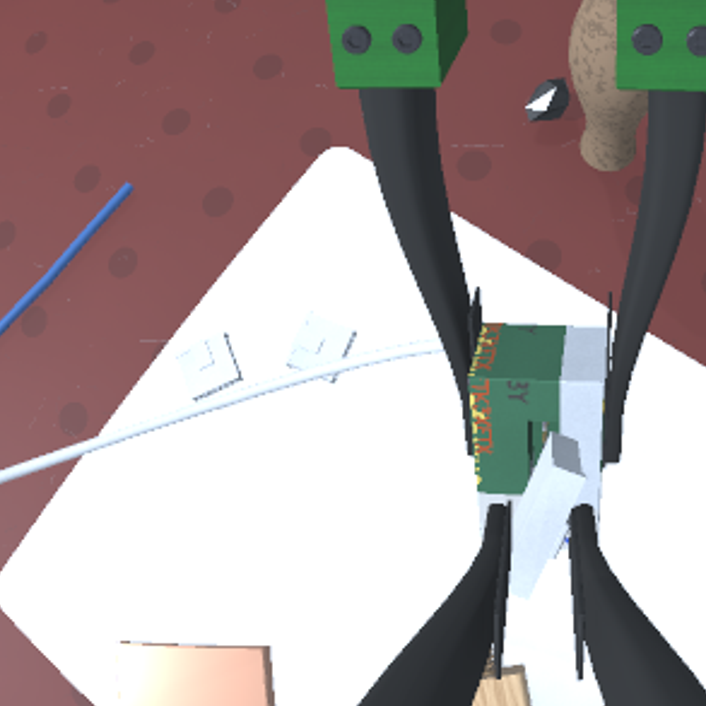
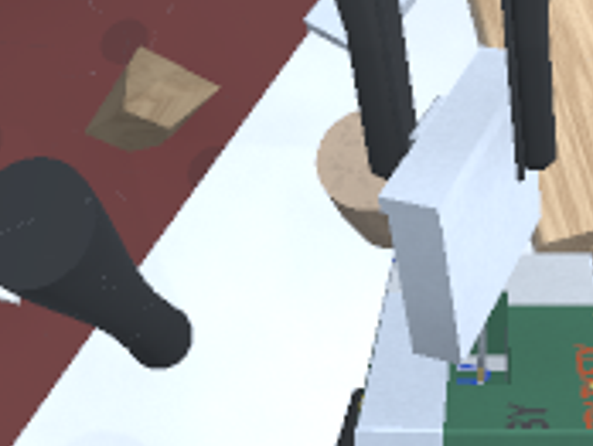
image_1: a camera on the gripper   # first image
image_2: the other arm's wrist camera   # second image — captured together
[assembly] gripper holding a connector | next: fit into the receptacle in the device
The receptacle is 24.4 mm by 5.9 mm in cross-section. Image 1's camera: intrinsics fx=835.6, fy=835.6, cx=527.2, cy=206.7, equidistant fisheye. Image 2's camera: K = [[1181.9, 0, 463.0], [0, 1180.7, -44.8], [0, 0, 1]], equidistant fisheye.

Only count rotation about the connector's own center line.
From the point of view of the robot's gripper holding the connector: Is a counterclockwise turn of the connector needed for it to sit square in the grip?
Yes
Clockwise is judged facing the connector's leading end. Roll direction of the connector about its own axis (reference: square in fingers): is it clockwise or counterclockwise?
Counterclockwise
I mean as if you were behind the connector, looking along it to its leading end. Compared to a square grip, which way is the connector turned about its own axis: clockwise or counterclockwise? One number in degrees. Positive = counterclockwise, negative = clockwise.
-22
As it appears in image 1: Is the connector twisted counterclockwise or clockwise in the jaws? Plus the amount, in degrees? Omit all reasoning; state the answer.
Clockwise, 22 degrees
